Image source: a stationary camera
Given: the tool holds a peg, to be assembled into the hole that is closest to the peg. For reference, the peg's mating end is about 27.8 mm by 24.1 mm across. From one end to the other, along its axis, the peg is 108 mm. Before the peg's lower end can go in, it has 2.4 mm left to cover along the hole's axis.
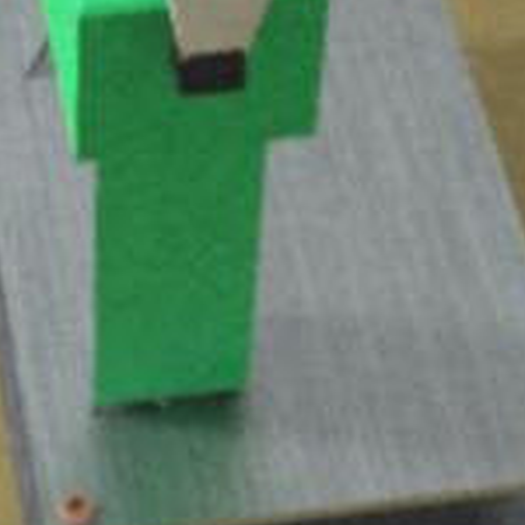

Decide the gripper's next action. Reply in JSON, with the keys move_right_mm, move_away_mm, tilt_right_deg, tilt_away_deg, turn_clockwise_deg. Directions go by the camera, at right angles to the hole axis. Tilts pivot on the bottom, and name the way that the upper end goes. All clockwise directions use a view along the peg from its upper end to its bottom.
{"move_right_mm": 0.1, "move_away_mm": 0.2, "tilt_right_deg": 0, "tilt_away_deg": 0, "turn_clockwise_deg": 0}
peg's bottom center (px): (163, 361)
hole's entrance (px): (163, 369)
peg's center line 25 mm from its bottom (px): (166, 271)
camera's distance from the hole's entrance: 50.8 cm
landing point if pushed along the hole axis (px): (162, 369)
